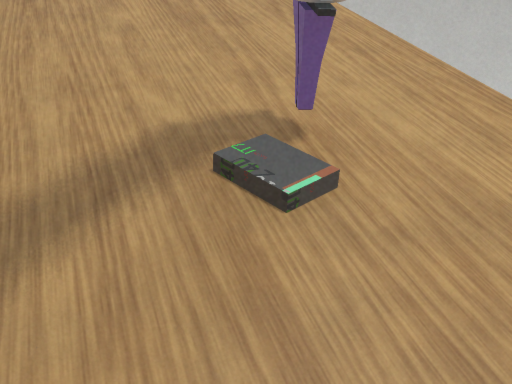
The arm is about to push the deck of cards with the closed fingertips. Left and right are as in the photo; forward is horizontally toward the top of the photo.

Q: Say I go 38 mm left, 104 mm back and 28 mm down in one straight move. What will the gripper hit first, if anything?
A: The deck of cards
